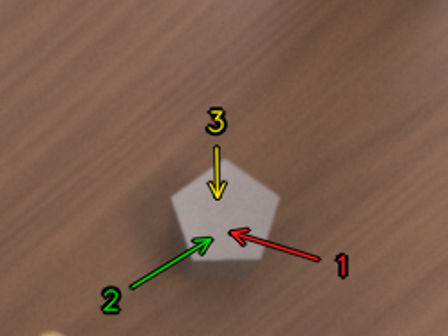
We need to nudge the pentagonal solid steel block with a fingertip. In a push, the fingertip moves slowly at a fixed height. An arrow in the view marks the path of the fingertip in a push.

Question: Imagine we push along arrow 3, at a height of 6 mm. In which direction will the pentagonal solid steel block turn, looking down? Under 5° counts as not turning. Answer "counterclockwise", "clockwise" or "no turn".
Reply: no turn
